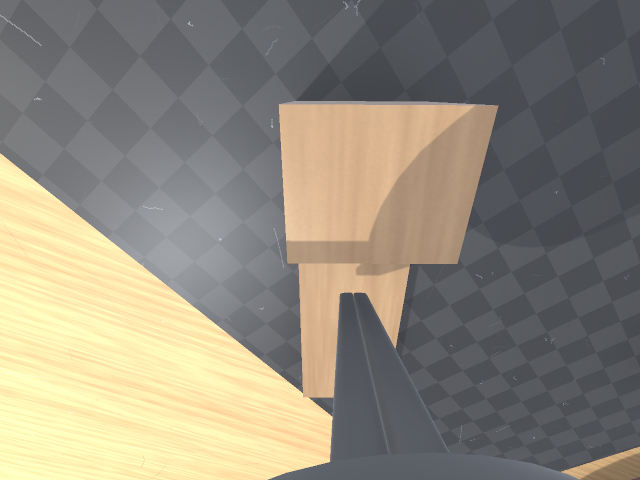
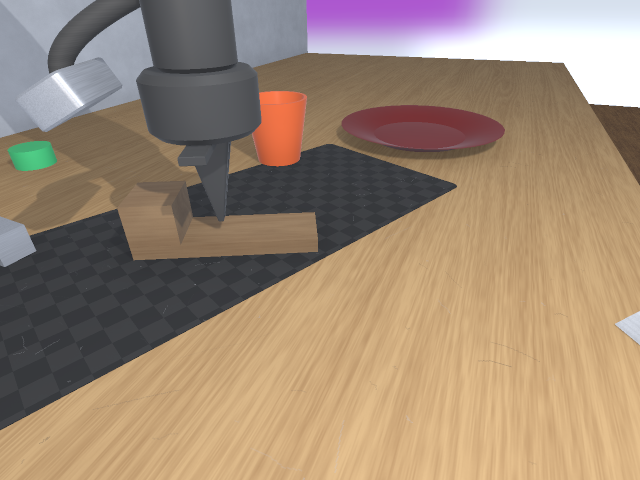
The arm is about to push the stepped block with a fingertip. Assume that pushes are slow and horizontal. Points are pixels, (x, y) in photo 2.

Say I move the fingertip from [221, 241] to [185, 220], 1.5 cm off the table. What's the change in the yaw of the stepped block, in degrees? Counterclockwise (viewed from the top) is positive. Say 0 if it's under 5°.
0
